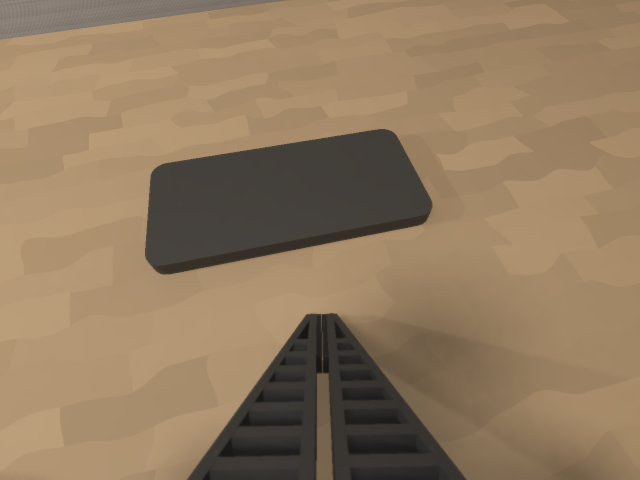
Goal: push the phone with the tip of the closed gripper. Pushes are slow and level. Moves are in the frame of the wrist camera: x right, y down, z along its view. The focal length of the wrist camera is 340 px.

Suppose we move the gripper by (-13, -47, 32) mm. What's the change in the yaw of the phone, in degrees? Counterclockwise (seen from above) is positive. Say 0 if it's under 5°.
0

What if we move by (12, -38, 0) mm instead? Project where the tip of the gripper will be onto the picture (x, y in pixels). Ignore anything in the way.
(350, 226)

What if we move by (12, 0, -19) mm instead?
(356, 334)

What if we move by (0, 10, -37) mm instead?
(322, 385)
